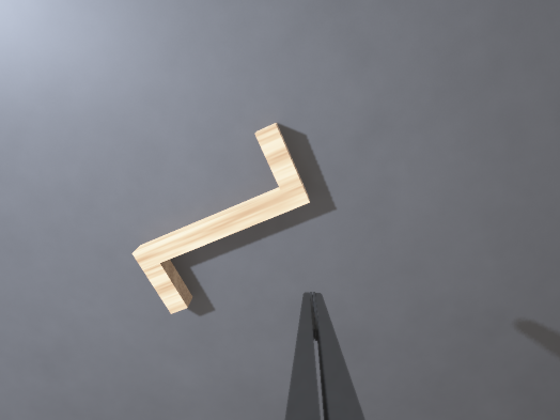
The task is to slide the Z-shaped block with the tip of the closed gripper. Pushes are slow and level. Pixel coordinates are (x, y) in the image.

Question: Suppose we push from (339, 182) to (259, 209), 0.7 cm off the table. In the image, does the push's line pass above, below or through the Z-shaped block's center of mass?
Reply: Through it

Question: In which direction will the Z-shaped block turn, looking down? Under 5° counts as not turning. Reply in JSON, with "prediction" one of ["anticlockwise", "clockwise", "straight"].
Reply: {"prediction": "straight"}
